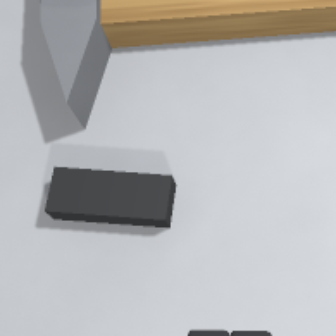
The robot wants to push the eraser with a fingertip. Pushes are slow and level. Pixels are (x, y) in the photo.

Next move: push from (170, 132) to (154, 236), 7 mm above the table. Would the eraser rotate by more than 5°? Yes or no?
Yes
